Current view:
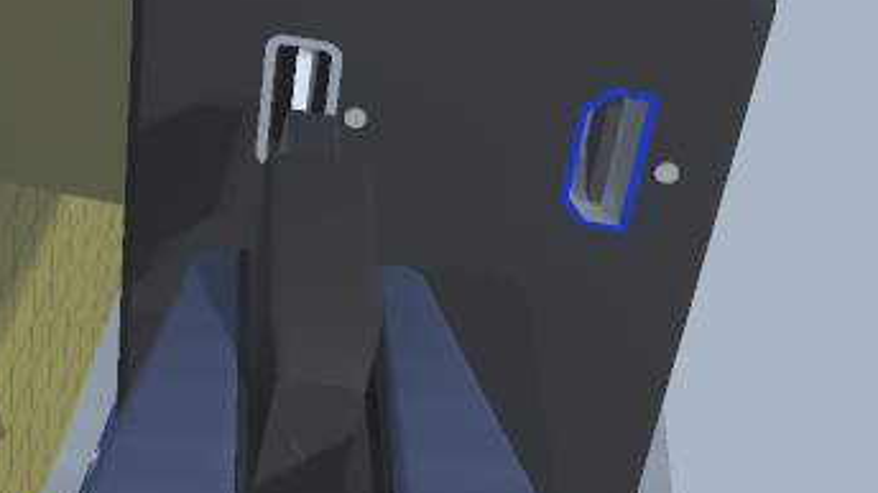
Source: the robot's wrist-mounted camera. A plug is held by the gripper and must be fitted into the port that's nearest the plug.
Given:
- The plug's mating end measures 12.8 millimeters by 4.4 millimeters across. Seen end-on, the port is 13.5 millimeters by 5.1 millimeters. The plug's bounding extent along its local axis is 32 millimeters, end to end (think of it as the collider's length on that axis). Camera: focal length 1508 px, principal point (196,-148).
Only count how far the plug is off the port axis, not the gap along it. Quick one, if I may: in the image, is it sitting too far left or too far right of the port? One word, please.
right
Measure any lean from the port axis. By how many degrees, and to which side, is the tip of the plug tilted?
9° to the left
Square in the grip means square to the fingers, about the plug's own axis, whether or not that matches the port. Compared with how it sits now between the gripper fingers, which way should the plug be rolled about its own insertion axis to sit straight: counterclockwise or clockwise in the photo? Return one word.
counterclockwise
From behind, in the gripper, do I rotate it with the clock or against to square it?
against
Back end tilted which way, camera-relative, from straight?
Toward the camera.
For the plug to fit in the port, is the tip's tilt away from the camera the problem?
Yes
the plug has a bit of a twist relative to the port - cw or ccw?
cw
